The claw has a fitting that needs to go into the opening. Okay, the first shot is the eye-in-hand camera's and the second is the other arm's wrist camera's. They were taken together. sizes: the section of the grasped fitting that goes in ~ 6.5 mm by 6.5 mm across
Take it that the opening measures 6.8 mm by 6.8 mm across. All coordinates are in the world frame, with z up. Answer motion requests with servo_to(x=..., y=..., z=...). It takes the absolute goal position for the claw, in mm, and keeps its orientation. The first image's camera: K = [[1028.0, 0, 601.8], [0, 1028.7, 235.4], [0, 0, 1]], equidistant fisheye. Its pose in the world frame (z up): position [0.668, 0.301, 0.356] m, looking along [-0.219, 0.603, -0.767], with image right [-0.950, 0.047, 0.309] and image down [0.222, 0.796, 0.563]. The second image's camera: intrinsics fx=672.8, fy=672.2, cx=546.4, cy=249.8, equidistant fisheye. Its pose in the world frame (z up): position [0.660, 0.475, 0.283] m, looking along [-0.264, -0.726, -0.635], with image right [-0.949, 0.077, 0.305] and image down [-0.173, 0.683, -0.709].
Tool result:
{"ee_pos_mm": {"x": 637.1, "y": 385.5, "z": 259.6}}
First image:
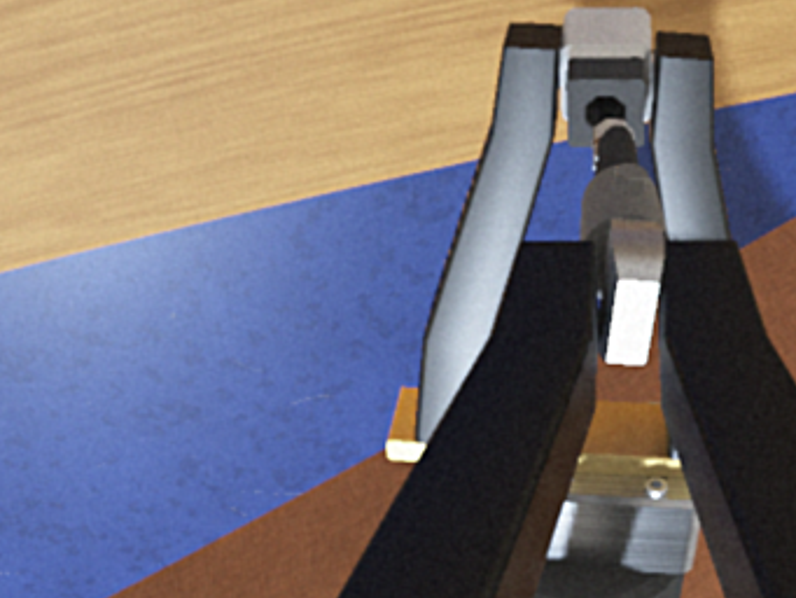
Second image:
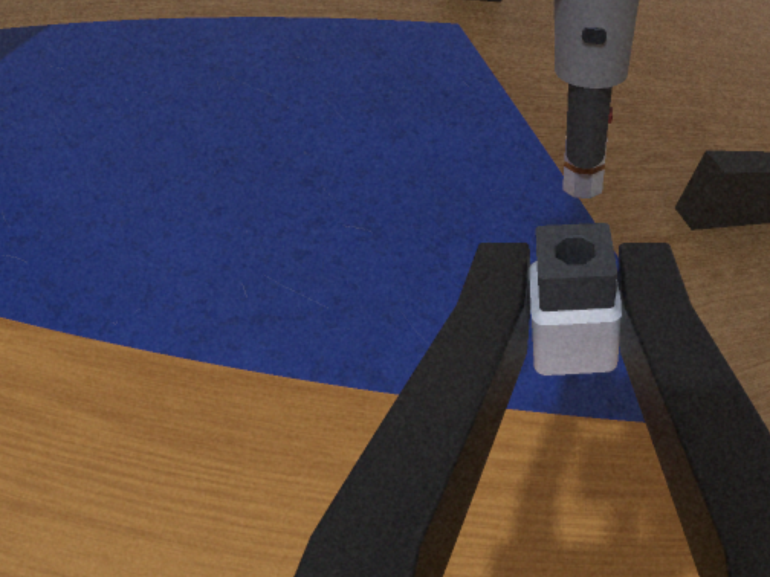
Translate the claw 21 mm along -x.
servo_to(x=616.1, y=385.5, z=259.6)
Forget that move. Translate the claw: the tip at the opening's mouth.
servo_to(x=634.7, y=388.0, z=248.2)
